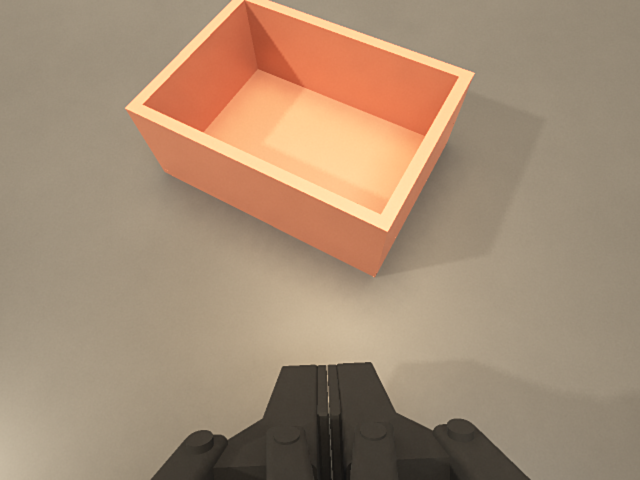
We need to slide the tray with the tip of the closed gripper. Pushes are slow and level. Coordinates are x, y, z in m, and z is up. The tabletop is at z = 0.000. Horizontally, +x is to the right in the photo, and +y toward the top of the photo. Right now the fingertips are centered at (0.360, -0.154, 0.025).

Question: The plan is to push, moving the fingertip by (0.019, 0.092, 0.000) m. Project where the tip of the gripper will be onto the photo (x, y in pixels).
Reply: (379, 123)

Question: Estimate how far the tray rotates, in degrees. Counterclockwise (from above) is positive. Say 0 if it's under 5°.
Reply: 37

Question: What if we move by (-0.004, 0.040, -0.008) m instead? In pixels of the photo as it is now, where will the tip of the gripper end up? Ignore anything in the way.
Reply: (314, 268)
